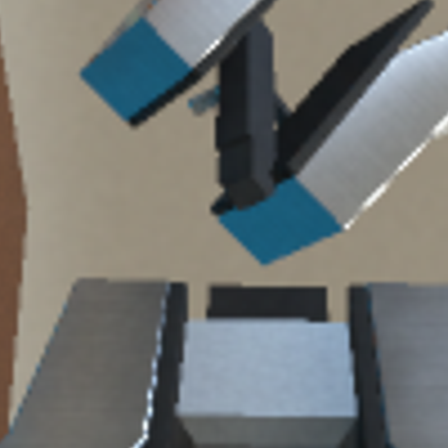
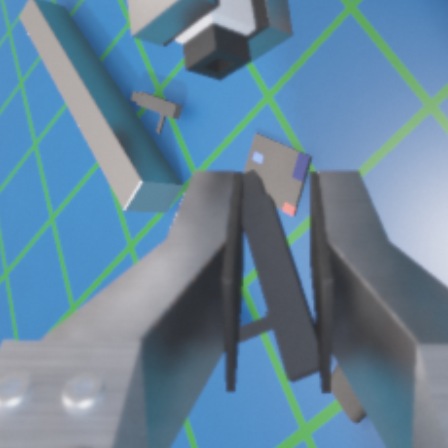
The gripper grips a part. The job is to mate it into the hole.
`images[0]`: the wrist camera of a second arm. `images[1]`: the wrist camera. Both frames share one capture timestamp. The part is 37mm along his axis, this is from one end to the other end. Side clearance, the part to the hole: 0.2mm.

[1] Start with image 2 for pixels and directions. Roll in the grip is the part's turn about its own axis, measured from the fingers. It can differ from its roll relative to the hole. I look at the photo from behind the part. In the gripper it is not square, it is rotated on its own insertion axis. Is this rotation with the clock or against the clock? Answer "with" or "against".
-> against
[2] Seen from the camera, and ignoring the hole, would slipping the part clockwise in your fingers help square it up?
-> Yes
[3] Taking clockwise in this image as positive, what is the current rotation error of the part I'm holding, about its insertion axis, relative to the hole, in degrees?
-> +31°
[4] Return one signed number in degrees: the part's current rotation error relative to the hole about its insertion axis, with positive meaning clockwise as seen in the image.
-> 31
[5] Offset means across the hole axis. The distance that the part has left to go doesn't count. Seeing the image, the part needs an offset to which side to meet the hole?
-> The left
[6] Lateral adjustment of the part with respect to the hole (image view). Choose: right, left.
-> Left
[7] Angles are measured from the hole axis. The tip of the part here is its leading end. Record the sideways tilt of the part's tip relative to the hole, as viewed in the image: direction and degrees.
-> Left, 9°
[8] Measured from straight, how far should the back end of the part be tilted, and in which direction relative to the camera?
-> 7°, away from the camera
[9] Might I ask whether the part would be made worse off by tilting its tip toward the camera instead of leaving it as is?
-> No
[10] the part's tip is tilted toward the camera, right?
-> no
